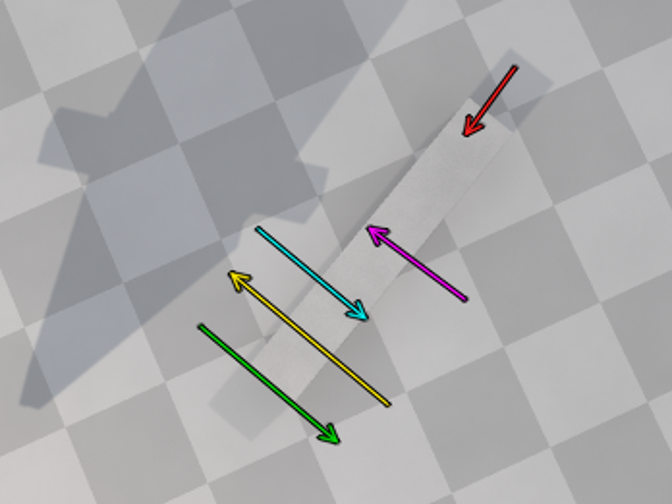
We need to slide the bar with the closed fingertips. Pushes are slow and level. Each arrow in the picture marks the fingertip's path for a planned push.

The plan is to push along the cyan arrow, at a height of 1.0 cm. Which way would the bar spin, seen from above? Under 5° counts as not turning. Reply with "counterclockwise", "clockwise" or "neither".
counterclockwise
